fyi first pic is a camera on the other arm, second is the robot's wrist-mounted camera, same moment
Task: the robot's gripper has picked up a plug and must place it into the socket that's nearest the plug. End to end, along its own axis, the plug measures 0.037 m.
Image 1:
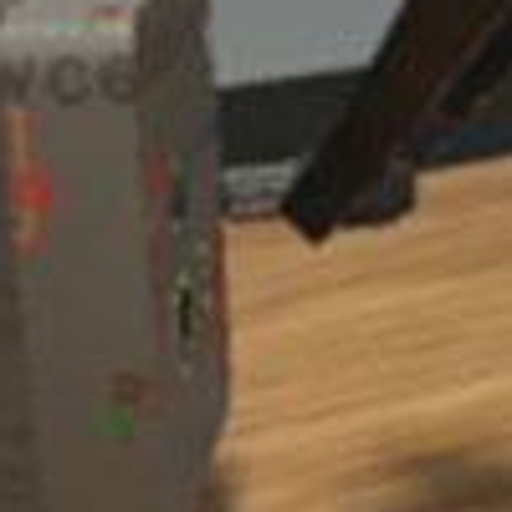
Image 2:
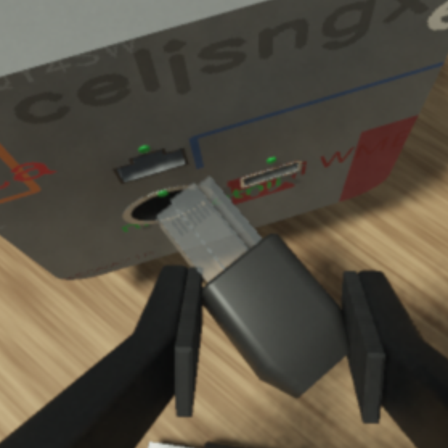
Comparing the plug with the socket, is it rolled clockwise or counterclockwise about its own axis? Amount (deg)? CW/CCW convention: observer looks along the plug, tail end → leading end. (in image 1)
2 degrees clockwise

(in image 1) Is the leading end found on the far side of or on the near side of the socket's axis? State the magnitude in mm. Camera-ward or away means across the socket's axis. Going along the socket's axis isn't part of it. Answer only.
3.8 mm to the far side

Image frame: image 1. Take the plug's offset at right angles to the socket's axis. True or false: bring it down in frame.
True

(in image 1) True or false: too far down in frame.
False

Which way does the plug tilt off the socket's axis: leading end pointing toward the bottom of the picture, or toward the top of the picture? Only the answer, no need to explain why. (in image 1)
down

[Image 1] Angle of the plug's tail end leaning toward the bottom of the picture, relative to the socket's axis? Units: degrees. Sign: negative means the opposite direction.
-5

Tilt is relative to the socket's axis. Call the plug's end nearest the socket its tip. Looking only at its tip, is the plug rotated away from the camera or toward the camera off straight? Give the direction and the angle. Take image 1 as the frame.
Toward the camera, 21°

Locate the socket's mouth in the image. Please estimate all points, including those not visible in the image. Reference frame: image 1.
(177, 210)

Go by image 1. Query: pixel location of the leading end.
(224, 202)

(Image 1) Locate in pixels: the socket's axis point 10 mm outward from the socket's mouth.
(230, 209)

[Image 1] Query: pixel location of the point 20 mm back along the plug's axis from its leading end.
(325, 192)

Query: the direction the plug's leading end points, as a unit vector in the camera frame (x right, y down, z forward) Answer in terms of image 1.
[-0.97, 0.13, -0.20]

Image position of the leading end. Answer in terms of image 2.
(184, 201)

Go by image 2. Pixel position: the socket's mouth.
(151, 166)

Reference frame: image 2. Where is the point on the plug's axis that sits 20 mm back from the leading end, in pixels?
(256, 291)

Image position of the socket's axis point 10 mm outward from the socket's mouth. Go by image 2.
(165, 216)

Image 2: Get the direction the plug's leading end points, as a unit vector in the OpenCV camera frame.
[-0.62, -0.70, 0.36]

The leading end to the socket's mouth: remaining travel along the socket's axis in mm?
8.4 mm

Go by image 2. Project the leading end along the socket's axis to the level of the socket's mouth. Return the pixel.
(172, 159)

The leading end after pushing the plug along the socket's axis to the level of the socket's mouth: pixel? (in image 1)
(181, 203)
